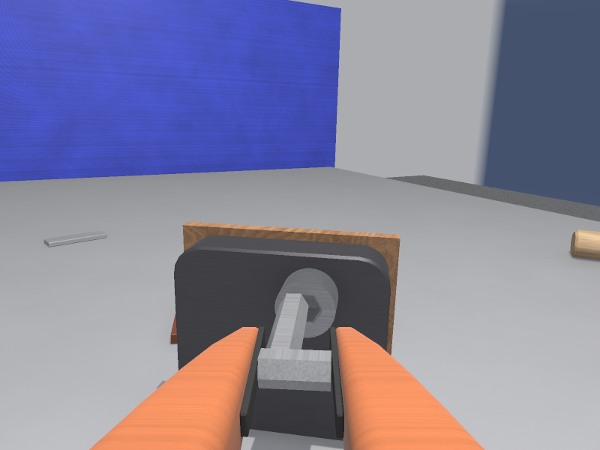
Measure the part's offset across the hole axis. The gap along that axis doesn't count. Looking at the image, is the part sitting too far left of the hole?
Yes
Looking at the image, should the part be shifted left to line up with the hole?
No
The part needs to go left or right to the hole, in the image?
Right
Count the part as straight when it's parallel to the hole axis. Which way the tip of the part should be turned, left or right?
It should be turned to the right.
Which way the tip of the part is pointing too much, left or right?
It points too much to the left.
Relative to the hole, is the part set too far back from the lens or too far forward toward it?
Too far forward toward the lens, 1.1 mm.
